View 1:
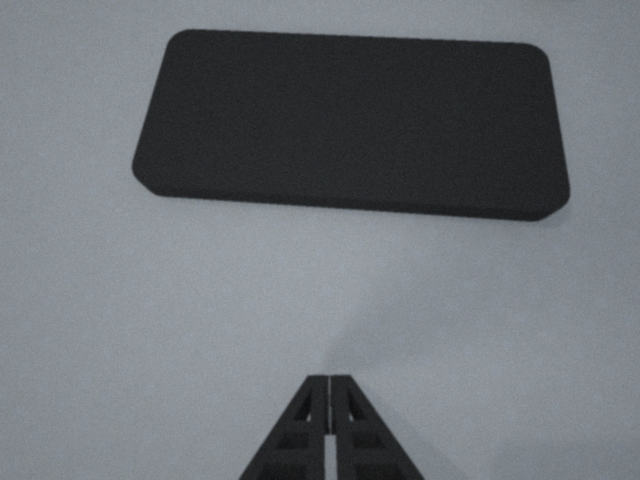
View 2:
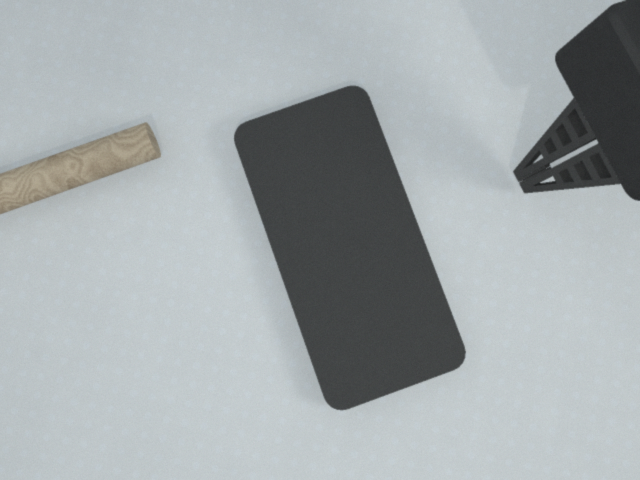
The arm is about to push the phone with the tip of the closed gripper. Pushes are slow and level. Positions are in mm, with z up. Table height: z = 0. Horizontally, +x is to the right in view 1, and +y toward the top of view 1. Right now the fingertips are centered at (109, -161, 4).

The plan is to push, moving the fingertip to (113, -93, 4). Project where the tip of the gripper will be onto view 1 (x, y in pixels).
(340, 154)

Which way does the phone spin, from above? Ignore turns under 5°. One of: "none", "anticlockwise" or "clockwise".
none
